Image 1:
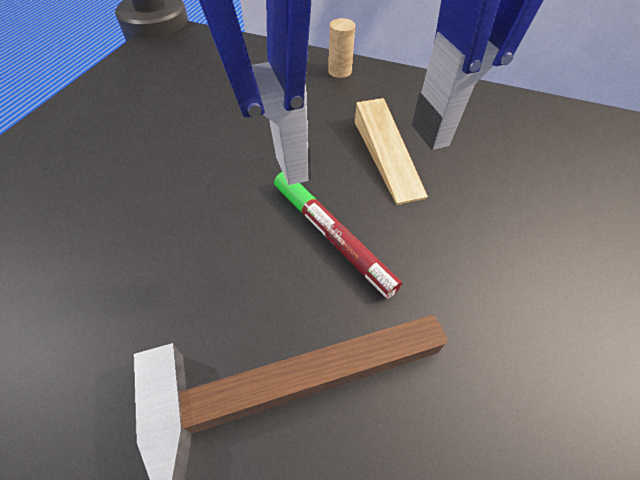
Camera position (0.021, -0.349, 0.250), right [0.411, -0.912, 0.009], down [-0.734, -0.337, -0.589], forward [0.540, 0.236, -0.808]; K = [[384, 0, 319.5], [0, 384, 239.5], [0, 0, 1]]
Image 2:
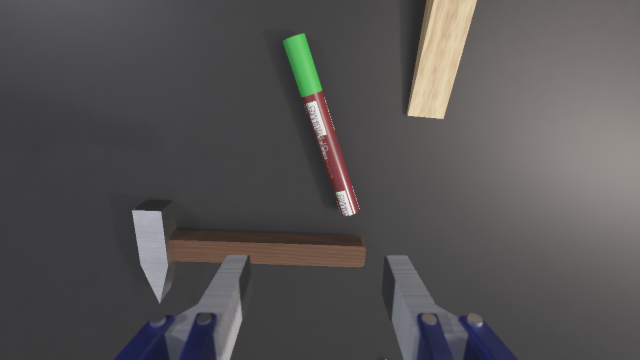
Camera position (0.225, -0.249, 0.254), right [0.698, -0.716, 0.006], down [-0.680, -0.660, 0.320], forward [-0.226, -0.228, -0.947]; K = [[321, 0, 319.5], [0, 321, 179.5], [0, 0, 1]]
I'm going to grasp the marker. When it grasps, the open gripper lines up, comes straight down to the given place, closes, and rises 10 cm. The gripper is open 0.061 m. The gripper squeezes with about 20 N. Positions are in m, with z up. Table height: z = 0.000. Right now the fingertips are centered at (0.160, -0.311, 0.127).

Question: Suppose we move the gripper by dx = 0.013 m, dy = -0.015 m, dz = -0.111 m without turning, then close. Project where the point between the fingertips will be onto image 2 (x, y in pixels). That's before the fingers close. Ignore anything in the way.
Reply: (342, 191)

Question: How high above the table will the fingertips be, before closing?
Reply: 0.016 m

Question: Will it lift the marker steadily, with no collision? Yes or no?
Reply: No

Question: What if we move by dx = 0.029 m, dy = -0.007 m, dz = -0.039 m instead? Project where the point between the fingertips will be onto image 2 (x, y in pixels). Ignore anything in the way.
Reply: (362, 207)

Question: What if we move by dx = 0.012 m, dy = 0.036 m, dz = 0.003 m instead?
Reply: (275, 210)

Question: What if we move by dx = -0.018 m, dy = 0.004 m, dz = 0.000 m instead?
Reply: (285, 293)
